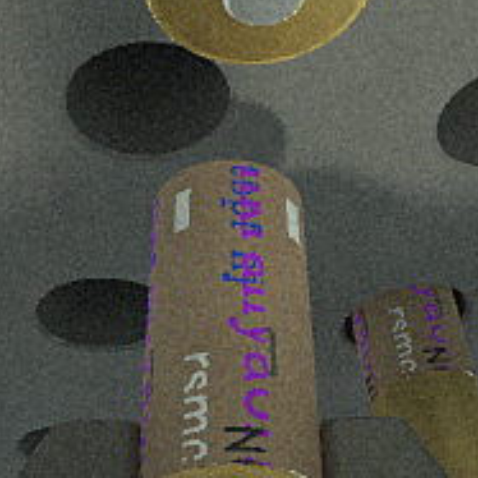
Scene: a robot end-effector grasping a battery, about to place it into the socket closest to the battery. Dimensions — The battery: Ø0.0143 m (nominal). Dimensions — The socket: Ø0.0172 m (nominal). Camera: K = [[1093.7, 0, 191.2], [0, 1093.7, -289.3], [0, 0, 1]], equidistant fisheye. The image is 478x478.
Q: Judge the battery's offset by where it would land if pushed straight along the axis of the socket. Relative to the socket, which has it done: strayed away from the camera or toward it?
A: away

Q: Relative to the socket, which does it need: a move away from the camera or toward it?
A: toward

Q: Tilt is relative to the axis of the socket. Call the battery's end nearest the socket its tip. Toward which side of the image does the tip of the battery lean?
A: Right

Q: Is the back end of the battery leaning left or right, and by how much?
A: Left, 5°

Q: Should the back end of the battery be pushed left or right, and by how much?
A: Right, 5°

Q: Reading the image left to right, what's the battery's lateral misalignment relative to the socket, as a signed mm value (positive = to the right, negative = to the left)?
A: +7 mm

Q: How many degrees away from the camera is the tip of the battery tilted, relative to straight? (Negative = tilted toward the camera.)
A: 3°

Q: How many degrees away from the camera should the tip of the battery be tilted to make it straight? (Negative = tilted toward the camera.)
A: -3°

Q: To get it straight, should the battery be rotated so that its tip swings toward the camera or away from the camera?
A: Toward the camera
